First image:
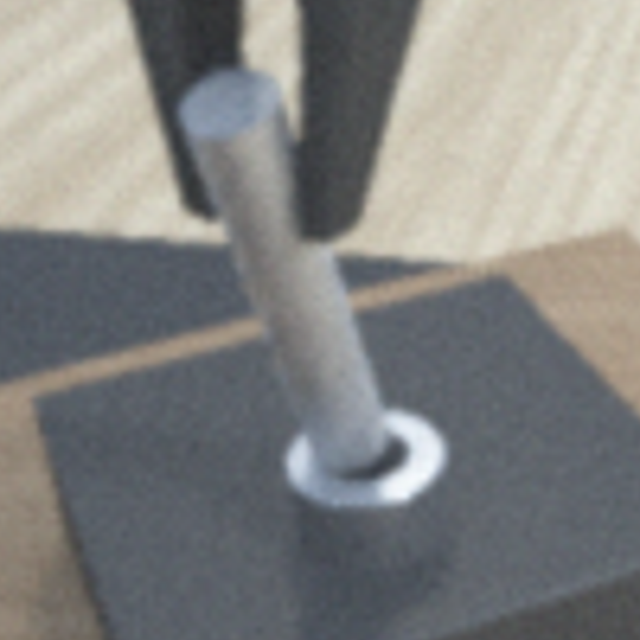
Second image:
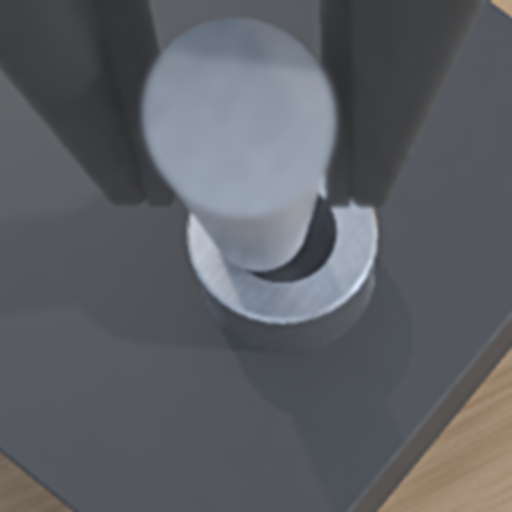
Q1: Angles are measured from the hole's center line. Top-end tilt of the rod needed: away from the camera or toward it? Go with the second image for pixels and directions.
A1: The top end needs tilting 20° away from the camera.
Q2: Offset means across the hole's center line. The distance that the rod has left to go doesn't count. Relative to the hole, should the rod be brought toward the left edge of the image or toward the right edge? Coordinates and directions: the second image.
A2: It should be brought toward the right edge.
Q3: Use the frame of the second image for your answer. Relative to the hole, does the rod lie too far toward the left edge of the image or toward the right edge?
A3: It lies too far toward the left edge.
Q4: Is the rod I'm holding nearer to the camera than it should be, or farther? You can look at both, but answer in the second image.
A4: It's farther than it should be.
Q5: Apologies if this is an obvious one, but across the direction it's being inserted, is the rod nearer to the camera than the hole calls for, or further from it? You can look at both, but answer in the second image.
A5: further
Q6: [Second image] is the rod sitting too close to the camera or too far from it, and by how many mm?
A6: too far from the camera, 1 mm
